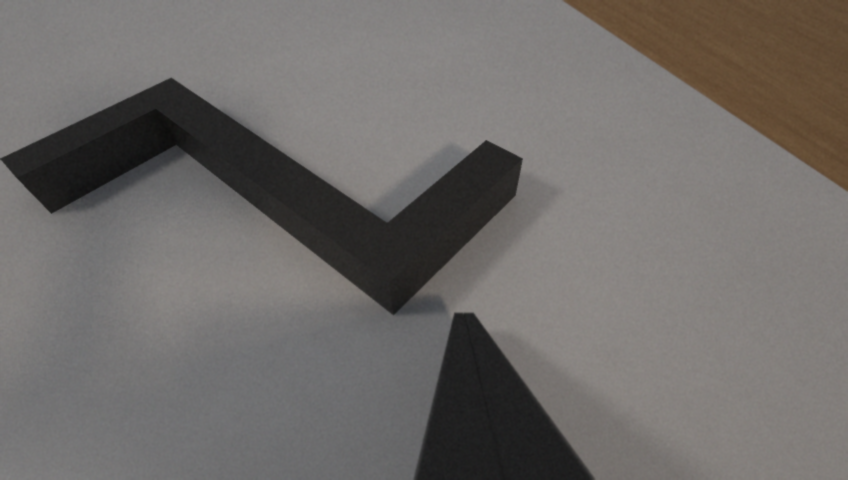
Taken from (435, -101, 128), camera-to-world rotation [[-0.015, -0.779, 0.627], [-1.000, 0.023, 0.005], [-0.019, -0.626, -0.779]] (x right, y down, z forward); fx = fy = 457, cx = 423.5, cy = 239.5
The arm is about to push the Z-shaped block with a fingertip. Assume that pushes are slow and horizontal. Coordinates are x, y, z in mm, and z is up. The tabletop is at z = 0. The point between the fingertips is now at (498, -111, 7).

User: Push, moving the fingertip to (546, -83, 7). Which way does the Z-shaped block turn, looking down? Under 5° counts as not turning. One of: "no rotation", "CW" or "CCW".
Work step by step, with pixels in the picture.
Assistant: The push goes from (463, 331) to (373, 212).
In the picture, it goes mostly up.
The center of mass is at (264, 177). Projected to the push's height, it's at (266, 182).
The push's line passes right of the center of mass.
Pushing up, right of the center of mass, turns it counterclockwise.
Answer: CCW

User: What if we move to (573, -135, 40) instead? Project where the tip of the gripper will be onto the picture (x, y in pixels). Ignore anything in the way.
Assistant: (521, 83)

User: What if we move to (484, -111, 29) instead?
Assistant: (471, 339)
